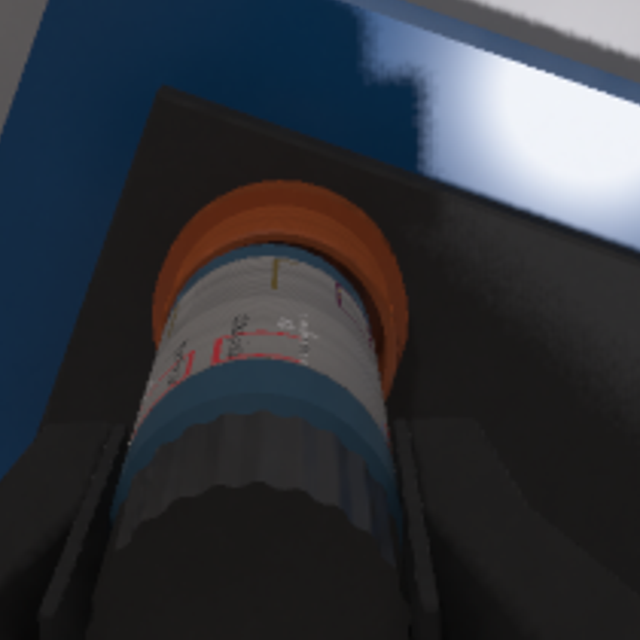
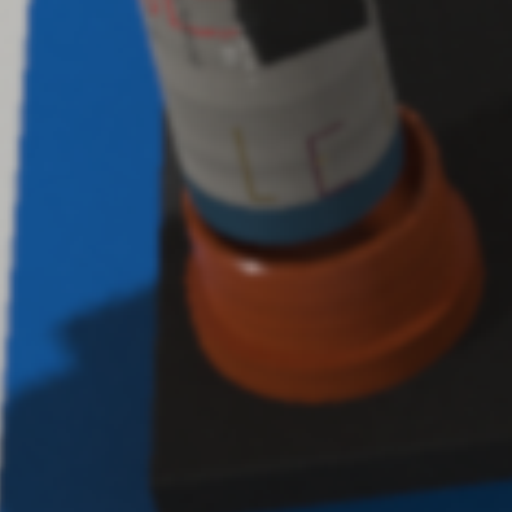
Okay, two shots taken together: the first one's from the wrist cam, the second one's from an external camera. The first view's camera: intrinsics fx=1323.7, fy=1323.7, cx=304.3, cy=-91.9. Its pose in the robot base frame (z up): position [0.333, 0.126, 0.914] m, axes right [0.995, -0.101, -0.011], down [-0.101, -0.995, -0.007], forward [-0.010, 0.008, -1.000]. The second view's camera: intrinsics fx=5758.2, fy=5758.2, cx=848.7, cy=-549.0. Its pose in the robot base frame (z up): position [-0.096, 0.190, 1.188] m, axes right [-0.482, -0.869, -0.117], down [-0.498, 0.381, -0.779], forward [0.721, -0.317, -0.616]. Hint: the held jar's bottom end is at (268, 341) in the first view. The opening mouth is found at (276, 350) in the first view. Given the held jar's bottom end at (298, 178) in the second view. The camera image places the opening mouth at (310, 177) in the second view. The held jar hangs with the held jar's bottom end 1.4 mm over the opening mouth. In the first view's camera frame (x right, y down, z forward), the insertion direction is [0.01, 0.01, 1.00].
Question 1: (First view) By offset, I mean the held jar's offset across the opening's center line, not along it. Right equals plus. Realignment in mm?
1.0 mm
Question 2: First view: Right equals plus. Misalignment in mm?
-1.0 mm
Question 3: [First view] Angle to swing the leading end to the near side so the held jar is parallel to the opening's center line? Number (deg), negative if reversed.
-1
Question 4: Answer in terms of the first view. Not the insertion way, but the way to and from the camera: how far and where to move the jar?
1.3 mm farther from the camera
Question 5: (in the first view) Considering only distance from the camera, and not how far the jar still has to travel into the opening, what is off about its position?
It is too close to the camera
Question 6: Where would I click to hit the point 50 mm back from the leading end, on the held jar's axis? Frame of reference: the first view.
(254, 576)
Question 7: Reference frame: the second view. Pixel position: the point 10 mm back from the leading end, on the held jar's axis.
(282, 108)
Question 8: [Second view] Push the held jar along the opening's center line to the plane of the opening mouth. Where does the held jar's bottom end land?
(300, 187)
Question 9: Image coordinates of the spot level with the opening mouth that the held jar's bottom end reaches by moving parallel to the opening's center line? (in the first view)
(268, 337)
